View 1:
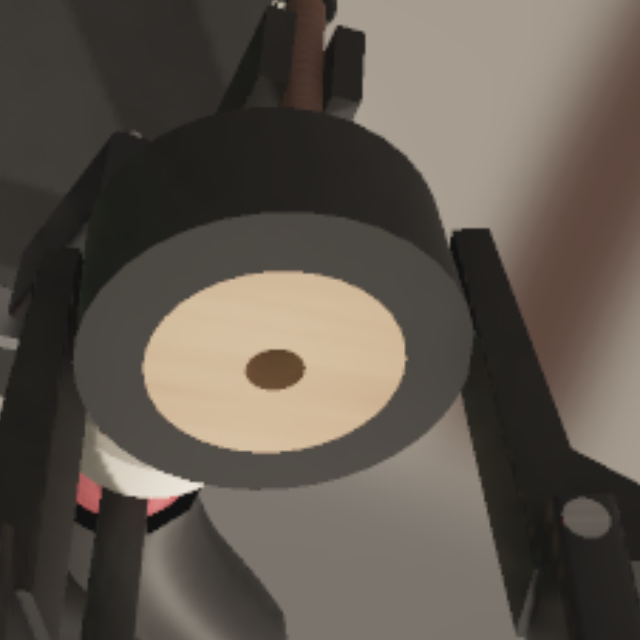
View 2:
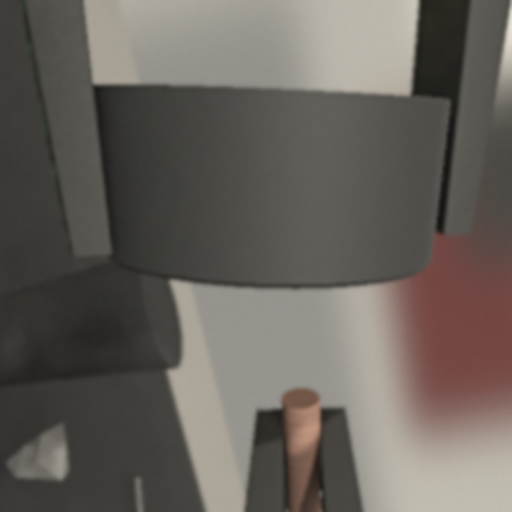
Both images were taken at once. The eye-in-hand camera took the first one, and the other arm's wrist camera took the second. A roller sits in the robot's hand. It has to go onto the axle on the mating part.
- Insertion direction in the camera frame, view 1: [0.06, -0.81, 0.58]
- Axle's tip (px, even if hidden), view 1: [299, 135]
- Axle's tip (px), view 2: [300, 398]
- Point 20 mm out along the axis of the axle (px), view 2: [297, 292]
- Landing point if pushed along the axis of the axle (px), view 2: [276, 397]
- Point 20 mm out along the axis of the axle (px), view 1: [294, 232]
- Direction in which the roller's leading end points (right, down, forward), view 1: [-0.06, -0.69, 0.72]
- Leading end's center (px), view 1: [264, 256]
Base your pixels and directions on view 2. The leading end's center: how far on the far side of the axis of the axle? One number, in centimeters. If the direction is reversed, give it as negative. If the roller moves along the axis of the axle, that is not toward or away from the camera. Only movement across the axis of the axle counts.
0.0
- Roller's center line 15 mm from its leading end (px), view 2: [270, 147]
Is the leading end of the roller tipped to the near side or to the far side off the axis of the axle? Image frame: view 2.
Near side
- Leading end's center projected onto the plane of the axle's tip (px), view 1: [273, 126]
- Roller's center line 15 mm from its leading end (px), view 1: [271, 331]
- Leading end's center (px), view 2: [269, 255]
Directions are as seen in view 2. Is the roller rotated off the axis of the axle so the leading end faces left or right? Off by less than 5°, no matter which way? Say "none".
none
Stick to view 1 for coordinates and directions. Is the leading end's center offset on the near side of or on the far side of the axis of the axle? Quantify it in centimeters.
0.1 cm to the near side
